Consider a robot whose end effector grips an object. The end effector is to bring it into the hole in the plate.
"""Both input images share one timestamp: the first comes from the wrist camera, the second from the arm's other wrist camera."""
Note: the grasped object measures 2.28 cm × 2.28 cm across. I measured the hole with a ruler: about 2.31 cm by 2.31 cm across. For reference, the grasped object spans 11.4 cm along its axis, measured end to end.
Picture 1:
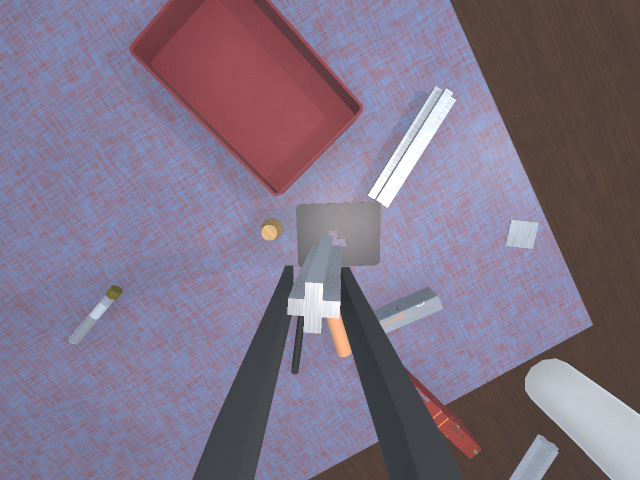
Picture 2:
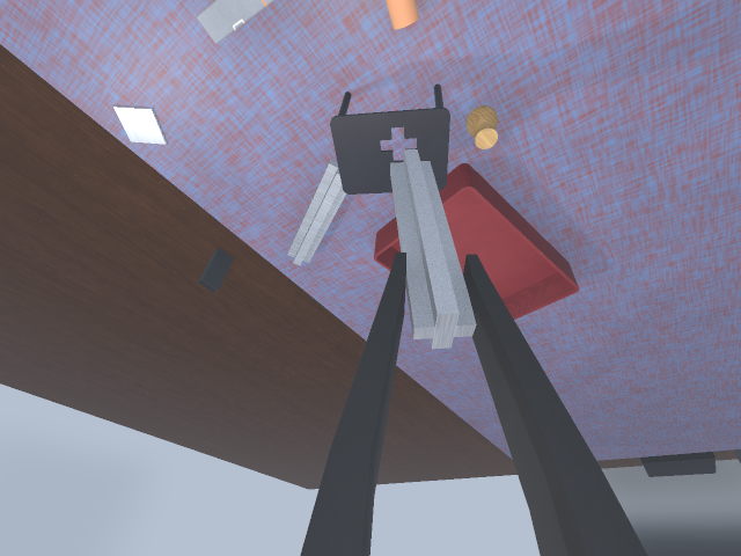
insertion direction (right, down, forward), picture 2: [0.08, -0.75, 0.66]
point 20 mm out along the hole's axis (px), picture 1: (335, 248)
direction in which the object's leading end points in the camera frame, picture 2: [-0.04, -0.74, 0.67]
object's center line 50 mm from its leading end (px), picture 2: (421, 221)
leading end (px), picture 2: (409, 167)
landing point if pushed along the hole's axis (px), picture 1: (325, 243)
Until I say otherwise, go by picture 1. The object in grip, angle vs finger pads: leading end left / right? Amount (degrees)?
right, 7°
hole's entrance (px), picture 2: (398, 145)
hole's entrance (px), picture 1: (333, 243)
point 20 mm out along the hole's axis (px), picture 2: (397, 162)
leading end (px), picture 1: (327, 249)
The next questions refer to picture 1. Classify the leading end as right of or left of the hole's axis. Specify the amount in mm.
left, 7.3 mm
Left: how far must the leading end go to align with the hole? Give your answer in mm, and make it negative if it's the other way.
-7.3
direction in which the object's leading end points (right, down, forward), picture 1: [0.07, -0.19, 0.98]
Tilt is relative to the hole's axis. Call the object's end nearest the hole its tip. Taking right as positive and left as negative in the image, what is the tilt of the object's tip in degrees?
7°
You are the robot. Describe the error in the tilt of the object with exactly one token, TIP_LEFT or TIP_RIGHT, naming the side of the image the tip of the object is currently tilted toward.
TIP_RIGHT
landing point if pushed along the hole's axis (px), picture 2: (410, 145)
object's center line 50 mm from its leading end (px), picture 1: (322, 267)
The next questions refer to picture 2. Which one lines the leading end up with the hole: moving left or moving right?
left
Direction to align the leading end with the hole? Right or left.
left
